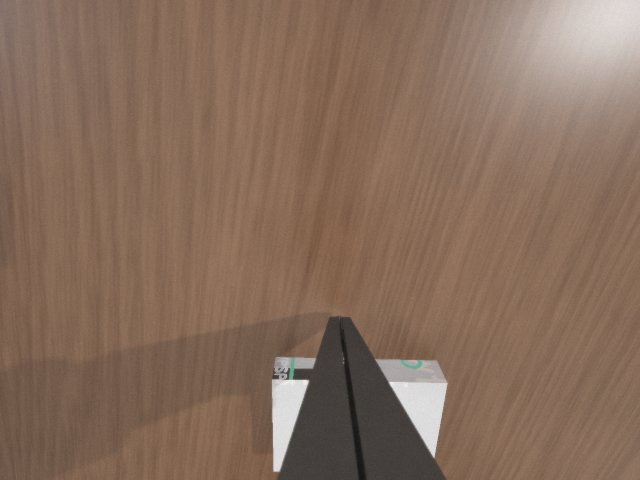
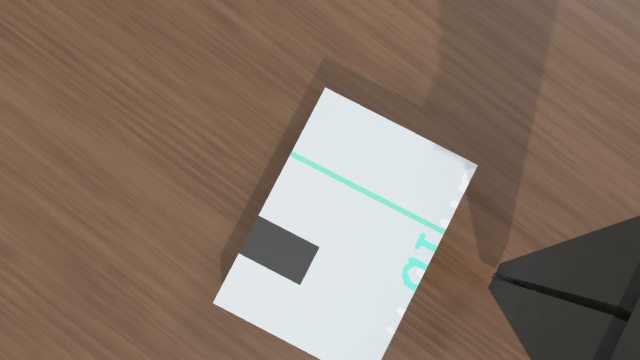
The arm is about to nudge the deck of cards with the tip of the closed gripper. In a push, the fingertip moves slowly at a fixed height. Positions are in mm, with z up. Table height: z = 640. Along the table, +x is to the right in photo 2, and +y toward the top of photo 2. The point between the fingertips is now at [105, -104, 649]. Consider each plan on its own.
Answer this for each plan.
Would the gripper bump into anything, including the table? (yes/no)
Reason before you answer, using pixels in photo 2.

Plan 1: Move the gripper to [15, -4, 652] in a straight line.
Path of the gripper's tip: [501, 279] to [249, 3]
Height above the table: 9 mm to 12 mm
After 25 mm, a finger hits the deck of cards at [453, 213].
Answer: yes

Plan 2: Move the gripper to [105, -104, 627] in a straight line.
Path of the gripper's tip: [501, 279] to [482, 272]
Height above the table: 9 mm to -13 mm
After 9 mm, a finger hits the table at [500, 279].
Answer: yes

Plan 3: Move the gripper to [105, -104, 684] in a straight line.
Path of the gripper's tip: [501, 279] to [544, 295]
Height above the table: 9 mm to 44 mm
Nothing is in the way.
Answer: no

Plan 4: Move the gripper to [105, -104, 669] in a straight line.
Path of the gripper's tip: [501, 279] to [523, 287]
Height above the table: 9 mm to 29 mm
Nothing is in the way.
Answer: no

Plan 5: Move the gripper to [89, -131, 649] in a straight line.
Path of the gripper's tip: [501, 279] to [457, 356]
Height above the table: 9 mm to 9 mm
Nothing is in the way.
Answer: no
